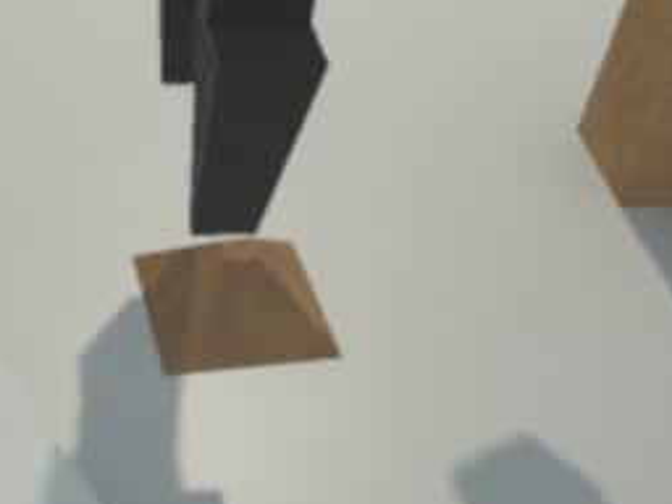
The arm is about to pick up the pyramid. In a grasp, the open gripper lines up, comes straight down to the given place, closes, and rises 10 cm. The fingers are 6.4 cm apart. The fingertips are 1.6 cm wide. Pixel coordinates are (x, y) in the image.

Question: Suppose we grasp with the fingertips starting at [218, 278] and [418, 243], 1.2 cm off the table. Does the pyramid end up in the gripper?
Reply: No.
